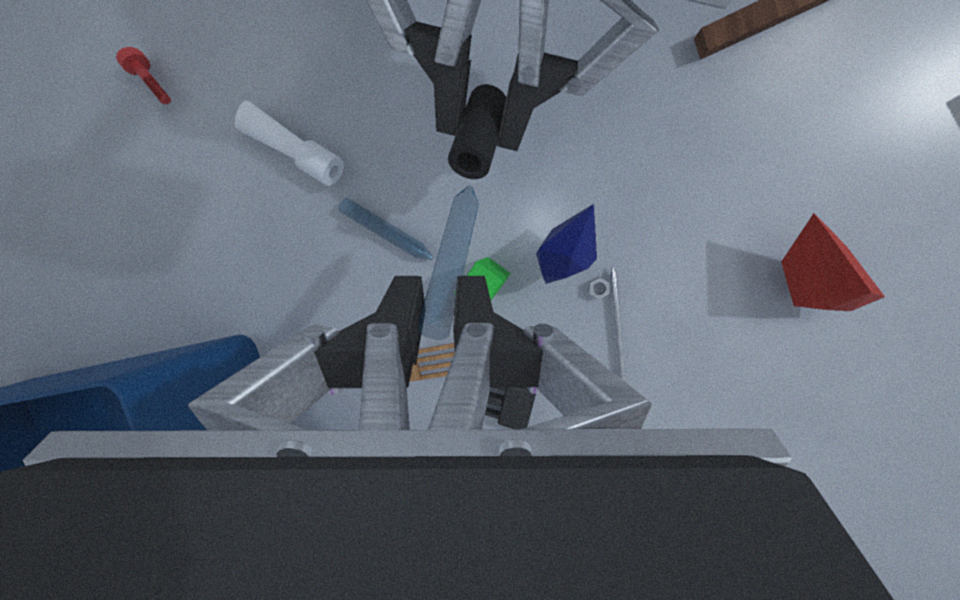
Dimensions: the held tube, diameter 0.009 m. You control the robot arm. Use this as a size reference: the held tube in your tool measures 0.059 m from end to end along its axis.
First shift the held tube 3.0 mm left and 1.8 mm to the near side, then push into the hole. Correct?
Not yet. Tilt the held tube's rear end 2° left and 10° to the far side, pivoting on its tip. Then make that move, and slide it straight in.
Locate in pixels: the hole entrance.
[468, 163]
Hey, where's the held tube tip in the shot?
[469, 187]
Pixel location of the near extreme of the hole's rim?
[471, 154]
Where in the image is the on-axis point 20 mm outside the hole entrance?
[454, 207]
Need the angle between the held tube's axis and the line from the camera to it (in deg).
41
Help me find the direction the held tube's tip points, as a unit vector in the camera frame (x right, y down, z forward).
[0.15, -0.82, 0.55]
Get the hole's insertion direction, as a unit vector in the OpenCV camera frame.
[0.23, -0.88, 0.40]
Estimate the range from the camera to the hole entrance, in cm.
14.6 cm
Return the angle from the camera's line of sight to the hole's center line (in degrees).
48
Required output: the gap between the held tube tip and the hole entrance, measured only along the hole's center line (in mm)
8.6
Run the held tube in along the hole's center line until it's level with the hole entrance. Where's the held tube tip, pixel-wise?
[475, 169]
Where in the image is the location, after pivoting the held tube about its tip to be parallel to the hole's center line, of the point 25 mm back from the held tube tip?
[451, 245]
